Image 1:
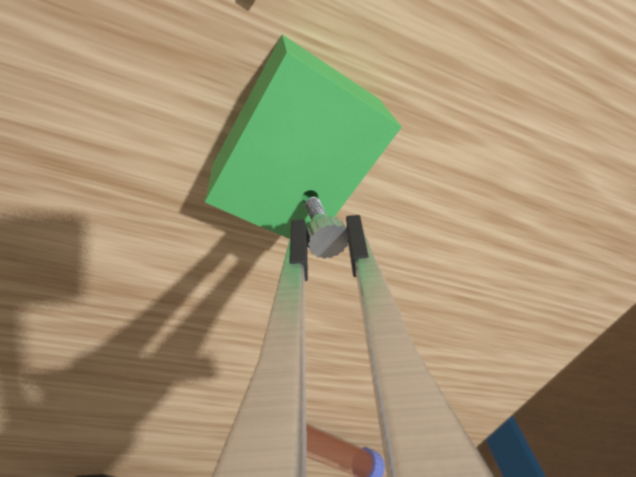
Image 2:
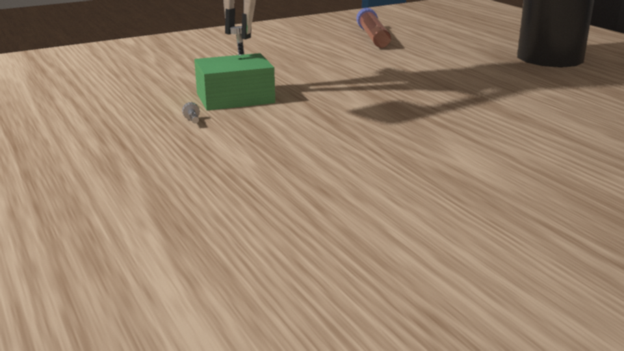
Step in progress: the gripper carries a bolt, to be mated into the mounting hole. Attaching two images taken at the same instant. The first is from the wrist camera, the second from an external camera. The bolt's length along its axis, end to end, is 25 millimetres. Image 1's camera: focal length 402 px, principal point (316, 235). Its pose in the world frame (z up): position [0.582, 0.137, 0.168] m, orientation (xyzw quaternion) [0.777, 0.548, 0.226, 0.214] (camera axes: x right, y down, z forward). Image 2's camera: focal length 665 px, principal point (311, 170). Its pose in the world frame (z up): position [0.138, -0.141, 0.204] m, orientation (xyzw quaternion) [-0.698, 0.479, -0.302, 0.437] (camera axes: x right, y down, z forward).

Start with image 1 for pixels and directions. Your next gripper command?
Tilt the bolt's rear end 6.6° left and 3.0° towards the camera, pivoting on its tip. Shift the bolt 0.6 mm towards the camera. Then guide it straight in.
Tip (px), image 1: (312, 203)
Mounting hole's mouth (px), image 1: (310, 197)
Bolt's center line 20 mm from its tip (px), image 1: (325, 234)
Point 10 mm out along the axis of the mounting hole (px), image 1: (312, 211)
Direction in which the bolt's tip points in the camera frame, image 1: [-0.24, -0.59, 0.77]
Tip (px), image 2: (241, 54)
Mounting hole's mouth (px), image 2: (241, 58)
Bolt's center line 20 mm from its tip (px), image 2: (238, 32)
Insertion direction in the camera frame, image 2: [0.00, 0.90, 0.43]
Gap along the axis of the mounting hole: 3.8 mm
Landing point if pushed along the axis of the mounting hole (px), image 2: (241, 58)
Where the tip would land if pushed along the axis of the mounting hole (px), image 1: (311, 198)
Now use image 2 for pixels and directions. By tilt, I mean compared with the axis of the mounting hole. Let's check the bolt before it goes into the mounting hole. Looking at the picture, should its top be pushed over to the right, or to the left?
Right
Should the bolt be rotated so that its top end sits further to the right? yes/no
yes
